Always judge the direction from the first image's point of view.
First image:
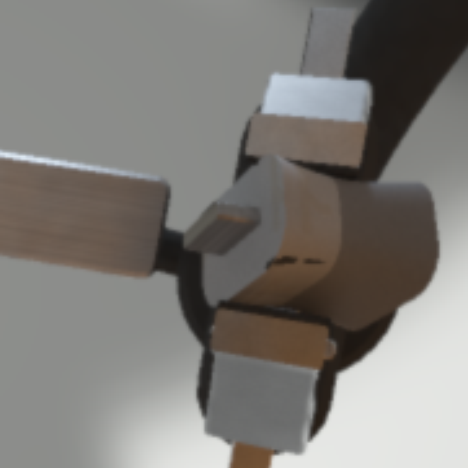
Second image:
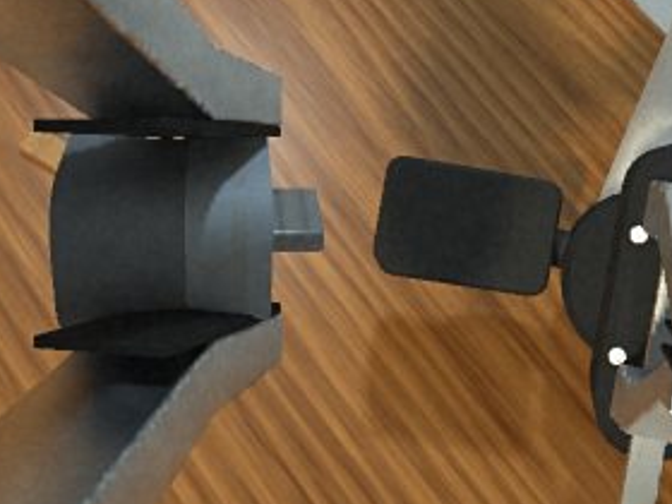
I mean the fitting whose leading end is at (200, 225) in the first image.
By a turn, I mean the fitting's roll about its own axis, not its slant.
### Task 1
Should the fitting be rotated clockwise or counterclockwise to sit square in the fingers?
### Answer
Clockwise

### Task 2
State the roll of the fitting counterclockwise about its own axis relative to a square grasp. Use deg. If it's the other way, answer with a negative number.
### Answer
25
